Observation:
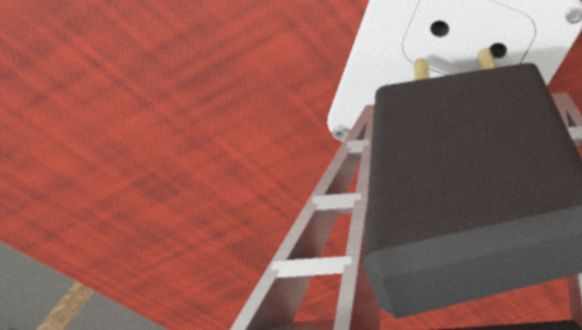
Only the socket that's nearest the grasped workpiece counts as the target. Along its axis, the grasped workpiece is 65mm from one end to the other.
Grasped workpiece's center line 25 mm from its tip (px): [464, 114]
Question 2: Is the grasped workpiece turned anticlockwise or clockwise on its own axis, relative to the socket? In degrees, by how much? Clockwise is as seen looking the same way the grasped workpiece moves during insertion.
28° anticlockwise
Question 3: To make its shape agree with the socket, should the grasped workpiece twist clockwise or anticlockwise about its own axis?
Clockwise
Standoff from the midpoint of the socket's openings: 3 mm
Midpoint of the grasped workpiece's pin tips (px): [452, 57]
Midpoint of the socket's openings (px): [469, 39]
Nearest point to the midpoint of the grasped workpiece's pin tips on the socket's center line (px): [469, 44]
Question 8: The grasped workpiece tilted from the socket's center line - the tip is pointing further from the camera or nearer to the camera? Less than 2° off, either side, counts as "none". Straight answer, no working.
Nearer
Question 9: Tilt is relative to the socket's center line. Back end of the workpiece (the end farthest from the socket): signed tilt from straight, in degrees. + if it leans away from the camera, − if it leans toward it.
3°
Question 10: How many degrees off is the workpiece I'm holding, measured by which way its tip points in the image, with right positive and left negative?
-8°
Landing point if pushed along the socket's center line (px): [453, 53]
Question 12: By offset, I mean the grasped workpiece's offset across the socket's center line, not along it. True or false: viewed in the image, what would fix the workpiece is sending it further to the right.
True
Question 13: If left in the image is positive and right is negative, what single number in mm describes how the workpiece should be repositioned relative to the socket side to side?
-5 mm
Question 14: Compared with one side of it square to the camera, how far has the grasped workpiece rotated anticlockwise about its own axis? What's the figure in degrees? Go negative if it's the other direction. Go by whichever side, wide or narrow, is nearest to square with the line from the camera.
-4
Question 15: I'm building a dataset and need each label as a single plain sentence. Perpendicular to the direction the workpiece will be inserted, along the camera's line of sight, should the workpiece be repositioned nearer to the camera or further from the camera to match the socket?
It should be repositioned nearer to the camera.
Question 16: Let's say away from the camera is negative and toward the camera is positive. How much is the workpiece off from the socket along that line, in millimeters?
-5 mm
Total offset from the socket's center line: 7 mm
